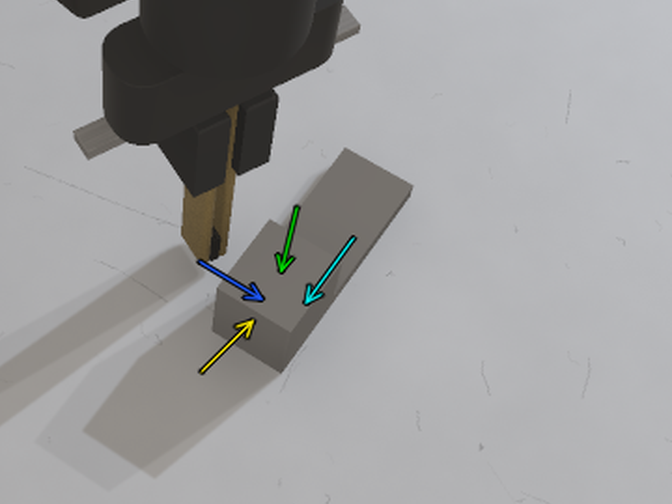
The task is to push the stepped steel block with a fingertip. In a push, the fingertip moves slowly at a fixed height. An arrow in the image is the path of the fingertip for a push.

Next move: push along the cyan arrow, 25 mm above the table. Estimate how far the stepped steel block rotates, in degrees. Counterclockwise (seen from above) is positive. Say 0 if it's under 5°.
-26
